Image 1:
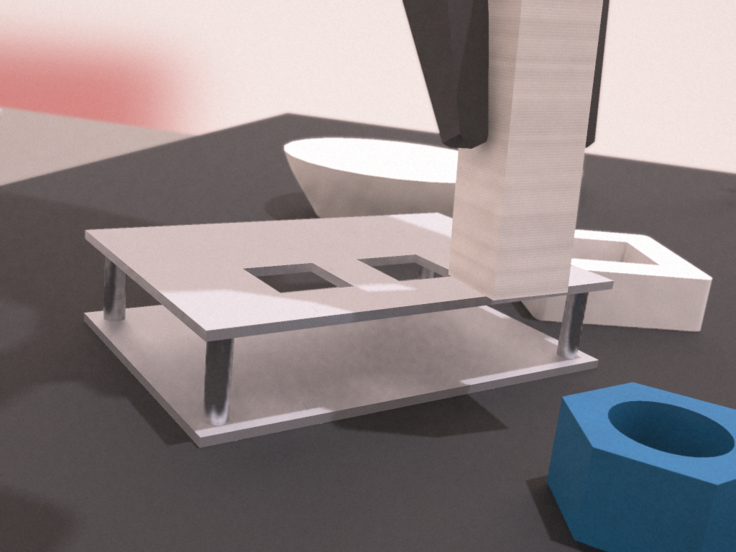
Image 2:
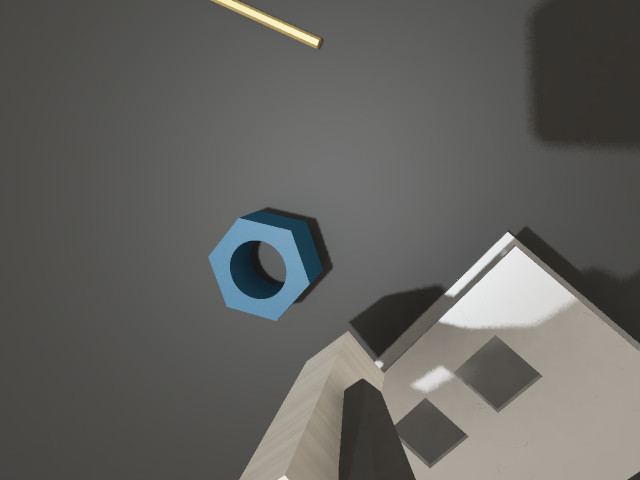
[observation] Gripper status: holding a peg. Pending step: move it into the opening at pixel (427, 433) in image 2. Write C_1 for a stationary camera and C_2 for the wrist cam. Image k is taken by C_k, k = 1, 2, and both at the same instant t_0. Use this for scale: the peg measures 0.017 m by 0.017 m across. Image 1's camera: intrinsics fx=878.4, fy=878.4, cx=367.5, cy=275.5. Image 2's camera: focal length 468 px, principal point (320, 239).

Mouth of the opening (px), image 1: (408, 267)
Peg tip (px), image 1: (506, 283)
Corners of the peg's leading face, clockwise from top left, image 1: (448, 274), (518, 268), (567, 292), (493, 300)
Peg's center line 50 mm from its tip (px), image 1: (532, 21)
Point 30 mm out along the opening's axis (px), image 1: (424, 137)
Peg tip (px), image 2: (345, 367)
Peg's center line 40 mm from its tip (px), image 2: (314, 449)
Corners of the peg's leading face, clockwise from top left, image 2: (306, 361), (348, 330), (384, 374), (342, 403)
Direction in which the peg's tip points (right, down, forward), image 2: [0.22, -0.19, 0.96]
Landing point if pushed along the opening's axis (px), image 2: (349, 357)
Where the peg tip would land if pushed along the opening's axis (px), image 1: (501, 315)
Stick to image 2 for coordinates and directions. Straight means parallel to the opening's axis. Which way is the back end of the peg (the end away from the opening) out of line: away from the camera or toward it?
Toward it
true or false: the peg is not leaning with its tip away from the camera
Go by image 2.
false
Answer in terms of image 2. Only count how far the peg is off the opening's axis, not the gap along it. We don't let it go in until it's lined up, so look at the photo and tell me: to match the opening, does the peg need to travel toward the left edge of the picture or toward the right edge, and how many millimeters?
Toward the right edge, 28.9 mm
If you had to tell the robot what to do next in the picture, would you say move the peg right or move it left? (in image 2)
I'd say move it right.
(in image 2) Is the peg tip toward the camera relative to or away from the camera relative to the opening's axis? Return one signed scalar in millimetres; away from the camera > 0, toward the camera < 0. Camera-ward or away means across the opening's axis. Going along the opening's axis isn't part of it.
-17.0
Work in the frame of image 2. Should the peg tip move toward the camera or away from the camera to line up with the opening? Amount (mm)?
Away, 17.0 mm
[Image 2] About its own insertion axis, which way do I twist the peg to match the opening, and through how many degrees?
Counterclockwise, through 9.5 degrees.
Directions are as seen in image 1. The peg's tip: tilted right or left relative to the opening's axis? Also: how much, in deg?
Right, 3.1 degrees
